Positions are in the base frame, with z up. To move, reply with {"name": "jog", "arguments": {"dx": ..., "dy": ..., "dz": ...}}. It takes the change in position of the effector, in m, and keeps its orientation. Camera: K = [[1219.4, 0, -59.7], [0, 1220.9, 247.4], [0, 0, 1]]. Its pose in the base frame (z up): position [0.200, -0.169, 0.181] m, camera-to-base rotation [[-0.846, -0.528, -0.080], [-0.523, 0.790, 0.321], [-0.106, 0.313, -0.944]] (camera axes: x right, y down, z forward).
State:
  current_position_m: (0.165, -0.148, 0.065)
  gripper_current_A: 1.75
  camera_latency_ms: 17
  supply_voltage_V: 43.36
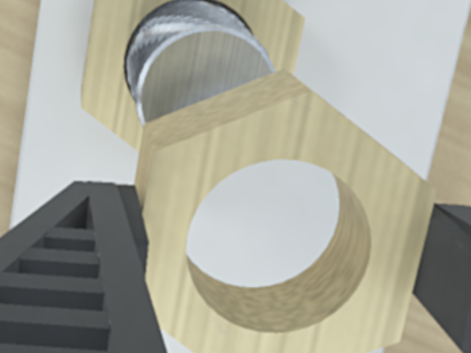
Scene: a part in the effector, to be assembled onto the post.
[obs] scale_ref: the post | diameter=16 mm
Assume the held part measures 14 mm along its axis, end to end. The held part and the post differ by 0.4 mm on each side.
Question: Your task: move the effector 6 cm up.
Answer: {"name": "jog", "arguments": {"dx": 0.000, "dy": 0.000, "dz": 0.060}}
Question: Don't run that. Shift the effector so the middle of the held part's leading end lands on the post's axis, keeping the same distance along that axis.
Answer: {"name": "jog", "arguments": {"dx": 0.009, "dy": -0.006, "dz": 0.000}}
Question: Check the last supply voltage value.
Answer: 43.36 V
